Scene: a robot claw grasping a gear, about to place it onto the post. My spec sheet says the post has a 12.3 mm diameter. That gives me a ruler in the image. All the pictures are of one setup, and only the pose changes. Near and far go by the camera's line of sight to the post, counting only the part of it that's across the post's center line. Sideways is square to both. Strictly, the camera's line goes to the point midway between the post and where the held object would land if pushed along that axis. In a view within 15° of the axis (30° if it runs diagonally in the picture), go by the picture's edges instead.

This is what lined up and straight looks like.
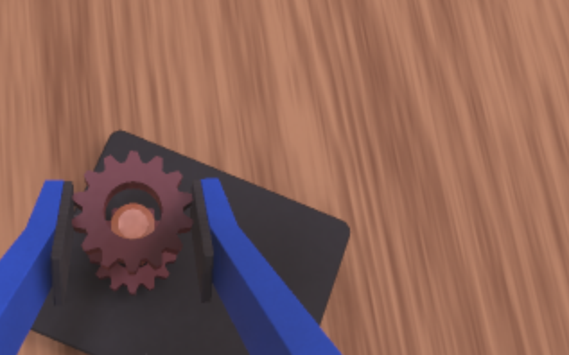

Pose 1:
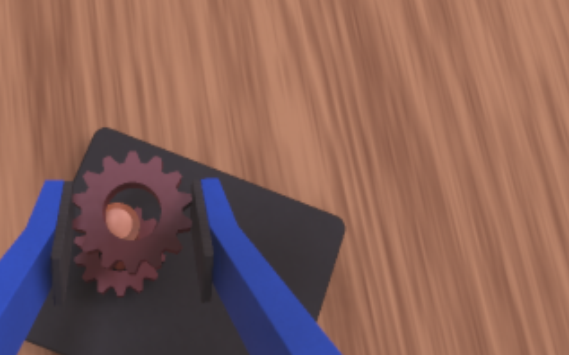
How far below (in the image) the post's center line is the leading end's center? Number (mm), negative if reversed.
-2
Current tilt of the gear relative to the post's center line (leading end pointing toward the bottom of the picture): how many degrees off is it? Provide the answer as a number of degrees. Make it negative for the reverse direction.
-3
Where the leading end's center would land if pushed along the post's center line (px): (133, 217)
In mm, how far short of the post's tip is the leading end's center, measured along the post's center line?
Can't tell exactly from nearly end-on: about 0 to 9 mm. A look from the side would settle it.

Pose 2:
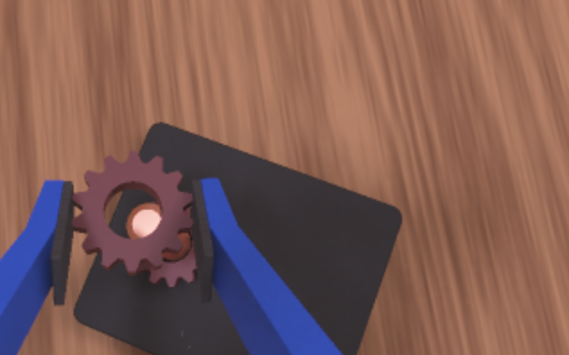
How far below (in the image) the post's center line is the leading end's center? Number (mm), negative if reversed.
-1
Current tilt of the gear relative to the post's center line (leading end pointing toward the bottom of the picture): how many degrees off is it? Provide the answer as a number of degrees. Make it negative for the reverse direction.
3
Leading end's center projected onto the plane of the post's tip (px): (140, 221)
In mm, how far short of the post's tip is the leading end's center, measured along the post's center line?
Can't tell exactly from nearly end-on: about 0 to 18 mm. A look from the side would settle it.

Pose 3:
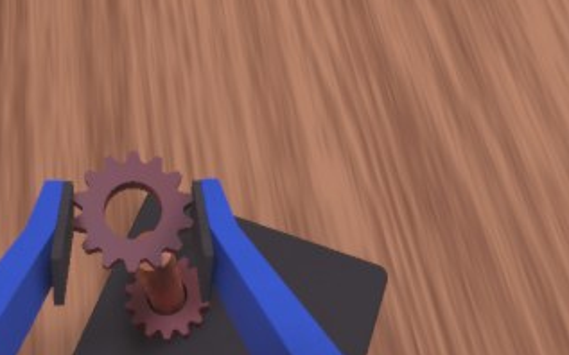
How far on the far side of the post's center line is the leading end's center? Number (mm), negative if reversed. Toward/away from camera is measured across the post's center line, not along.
1
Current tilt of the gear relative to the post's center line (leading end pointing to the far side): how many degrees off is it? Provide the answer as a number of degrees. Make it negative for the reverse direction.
14
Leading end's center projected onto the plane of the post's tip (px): (144, 247)
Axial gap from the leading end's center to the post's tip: 25 mm

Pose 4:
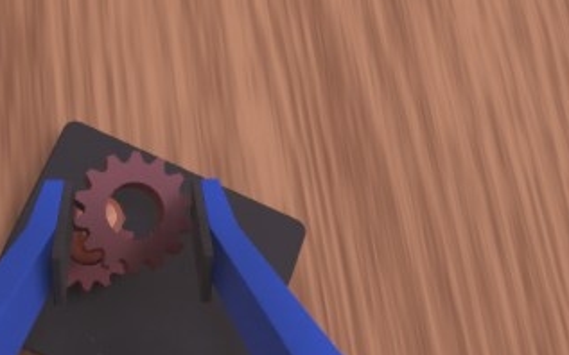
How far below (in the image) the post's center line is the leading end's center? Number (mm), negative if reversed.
0
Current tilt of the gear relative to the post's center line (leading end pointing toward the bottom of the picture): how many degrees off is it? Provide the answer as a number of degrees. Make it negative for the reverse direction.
-2
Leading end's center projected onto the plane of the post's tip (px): (128, 218)
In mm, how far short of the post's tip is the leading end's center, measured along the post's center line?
Can't tell exactly from nearly end-on: about 0 to 10 mm. A look from the side would settle it.

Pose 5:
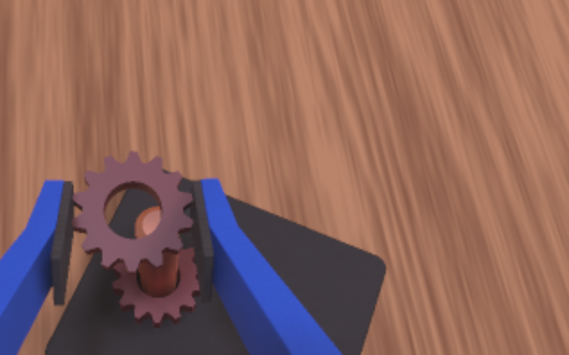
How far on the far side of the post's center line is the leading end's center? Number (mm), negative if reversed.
1
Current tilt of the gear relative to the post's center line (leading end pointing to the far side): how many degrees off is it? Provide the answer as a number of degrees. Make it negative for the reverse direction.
11
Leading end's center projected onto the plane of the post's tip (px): (133, 224)
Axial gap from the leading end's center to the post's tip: 6 mm

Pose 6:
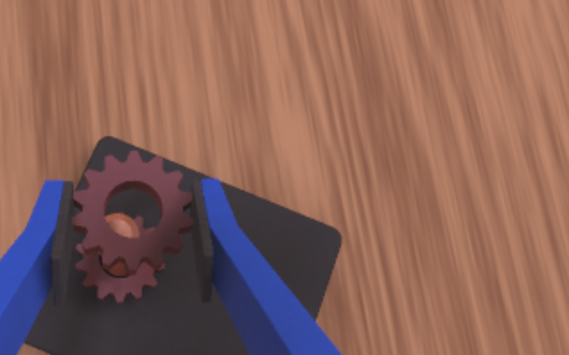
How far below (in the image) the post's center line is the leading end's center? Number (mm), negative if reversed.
-3
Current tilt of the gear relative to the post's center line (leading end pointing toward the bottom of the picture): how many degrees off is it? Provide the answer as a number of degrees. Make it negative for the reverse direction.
3
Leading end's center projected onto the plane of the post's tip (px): (132, 222)
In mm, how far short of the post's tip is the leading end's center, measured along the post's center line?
Can't tell exactly from nearly end-on: about 0 to 15 mm. A look from the side would settle it.

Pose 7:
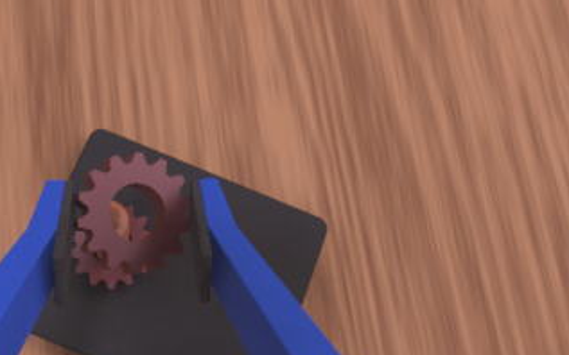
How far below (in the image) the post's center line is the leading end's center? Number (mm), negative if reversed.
1
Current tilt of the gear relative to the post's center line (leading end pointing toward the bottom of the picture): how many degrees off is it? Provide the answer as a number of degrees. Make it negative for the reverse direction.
-5
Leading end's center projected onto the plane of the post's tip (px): (129, 225)
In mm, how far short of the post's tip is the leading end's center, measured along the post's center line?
Can't tell exactly from nearly end-on: about 1 to 22 mm. A look from the side would settle it.
